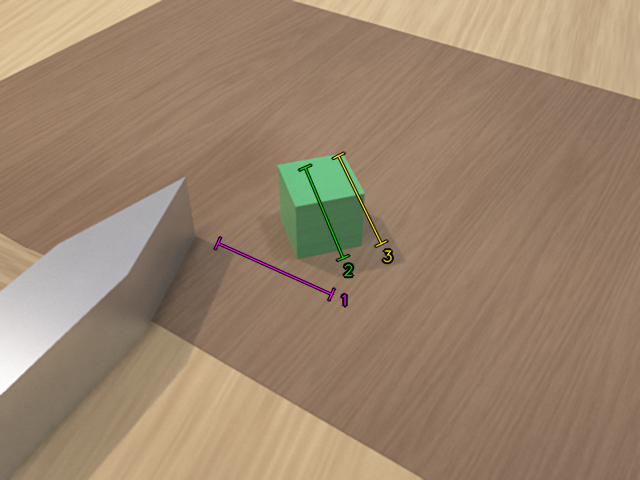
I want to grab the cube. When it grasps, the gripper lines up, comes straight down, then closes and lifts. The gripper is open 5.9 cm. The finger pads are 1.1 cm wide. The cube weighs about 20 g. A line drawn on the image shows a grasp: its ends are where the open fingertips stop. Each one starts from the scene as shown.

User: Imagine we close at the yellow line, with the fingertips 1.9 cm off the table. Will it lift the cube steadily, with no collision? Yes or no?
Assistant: Yes

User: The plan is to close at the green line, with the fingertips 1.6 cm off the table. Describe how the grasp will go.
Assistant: It's held firmly, and lifts cleanly.
